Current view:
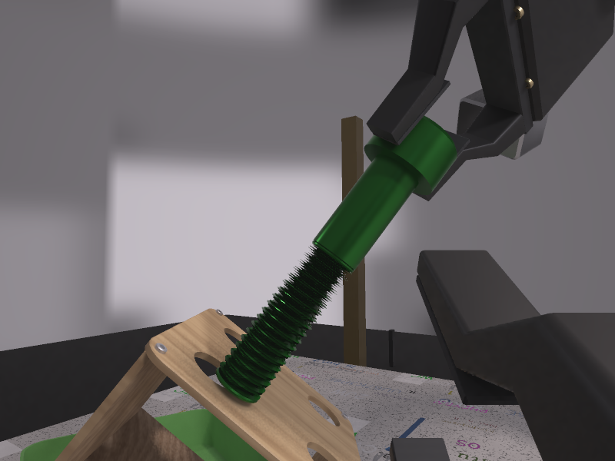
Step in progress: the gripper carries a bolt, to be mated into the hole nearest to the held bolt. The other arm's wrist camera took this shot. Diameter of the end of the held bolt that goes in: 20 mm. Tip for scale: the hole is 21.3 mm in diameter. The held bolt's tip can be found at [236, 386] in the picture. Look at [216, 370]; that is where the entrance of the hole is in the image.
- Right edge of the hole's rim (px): [237, 388]
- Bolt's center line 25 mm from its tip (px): [276, 331]
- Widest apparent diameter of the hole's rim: 55 px
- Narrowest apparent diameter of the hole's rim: 19 px
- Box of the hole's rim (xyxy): [194, 351, 238, 390]
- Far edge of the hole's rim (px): [222, 363]
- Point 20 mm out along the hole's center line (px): [249, 329]
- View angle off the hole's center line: 71.1°
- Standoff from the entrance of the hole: 2.4 mm
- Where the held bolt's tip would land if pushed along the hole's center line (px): [231, 391]
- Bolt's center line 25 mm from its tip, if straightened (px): [278, 332]
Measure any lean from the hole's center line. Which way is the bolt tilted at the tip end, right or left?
Right
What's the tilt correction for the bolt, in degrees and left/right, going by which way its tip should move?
2.0° left
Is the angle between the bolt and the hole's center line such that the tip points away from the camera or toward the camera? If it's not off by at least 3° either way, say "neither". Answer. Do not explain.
neither
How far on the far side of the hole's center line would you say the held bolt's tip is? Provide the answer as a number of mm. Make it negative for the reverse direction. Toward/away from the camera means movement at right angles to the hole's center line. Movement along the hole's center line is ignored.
-6.3
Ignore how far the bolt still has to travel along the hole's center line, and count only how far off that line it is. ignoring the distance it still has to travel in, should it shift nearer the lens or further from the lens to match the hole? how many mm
further from the lens, 6.3 mm
